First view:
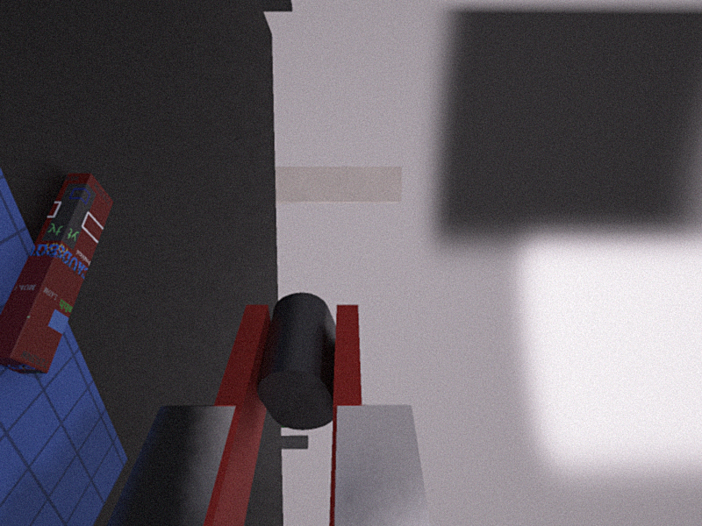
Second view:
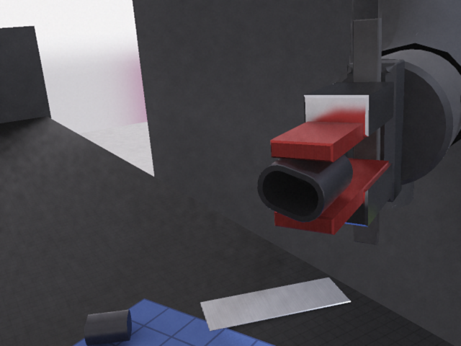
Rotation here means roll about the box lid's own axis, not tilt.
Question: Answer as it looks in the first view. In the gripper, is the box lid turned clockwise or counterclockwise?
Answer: Counterclockwise
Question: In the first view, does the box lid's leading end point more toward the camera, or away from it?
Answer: Away
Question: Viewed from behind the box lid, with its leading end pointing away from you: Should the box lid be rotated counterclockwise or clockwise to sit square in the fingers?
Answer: Clockwise
